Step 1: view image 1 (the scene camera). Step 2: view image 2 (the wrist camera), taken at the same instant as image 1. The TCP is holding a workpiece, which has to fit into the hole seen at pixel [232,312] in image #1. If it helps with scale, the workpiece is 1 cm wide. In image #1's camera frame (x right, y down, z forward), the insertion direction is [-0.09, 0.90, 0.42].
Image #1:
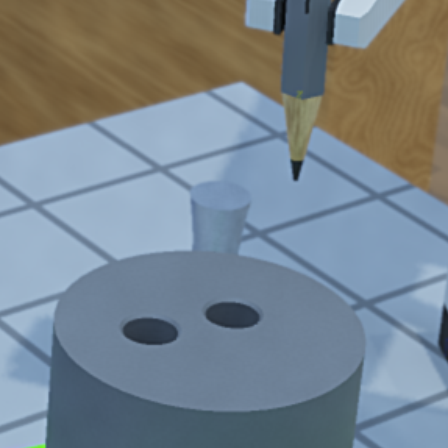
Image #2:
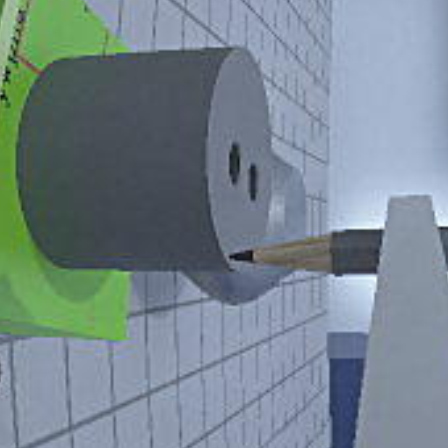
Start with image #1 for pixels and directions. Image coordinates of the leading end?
[295, 180]

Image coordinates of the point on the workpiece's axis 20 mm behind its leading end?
[301, 94]

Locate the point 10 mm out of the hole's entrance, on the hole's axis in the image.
[237, 267]

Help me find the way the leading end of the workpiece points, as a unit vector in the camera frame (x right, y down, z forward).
[-0.05, 0.87, 0.49]

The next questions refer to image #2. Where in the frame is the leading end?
[229, 256]

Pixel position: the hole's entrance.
[236, 164]

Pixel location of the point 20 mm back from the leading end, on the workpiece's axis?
[324, 253]

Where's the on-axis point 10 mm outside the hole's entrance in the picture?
[273, 163]

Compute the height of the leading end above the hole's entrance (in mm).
9.5

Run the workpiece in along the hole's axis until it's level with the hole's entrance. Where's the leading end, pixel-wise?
[187, 256]

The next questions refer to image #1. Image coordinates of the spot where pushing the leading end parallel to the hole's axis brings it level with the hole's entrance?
[291, 221]

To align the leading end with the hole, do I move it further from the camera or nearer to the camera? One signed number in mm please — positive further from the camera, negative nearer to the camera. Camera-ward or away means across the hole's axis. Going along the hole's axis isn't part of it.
-39.8

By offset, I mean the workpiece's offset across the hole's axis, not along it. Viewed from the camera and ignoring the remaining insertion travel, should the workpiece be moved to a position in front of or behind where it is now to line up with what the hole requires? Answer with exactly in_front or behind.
in_front

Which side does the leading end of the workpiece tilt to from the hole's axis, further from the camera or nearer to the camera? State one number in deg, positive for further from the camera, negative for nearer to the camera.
5

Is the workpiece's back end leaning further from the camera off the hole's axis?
no

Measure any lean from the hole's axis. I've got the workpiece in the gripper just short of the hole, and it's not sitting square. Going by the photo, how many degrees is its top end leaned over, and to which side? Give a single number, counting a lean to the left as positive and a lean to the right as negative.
2°

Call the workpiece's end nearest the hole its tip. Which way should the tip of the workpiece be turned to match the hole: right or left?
Left

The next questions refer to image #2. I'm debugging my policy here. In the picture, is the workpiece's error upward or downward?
Downward
